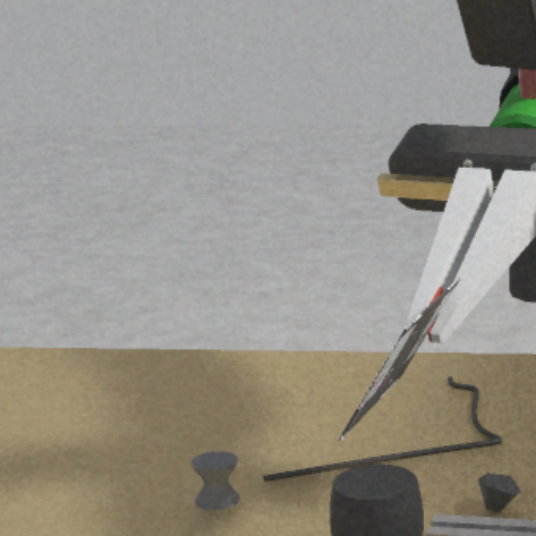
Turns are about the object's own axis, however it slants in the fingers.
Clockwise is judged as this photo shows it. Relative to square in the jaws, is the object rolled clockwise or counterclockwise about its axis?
clockwise
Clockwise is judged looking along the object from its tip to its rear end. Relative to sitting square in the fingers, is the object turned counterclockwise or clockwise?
clockwise
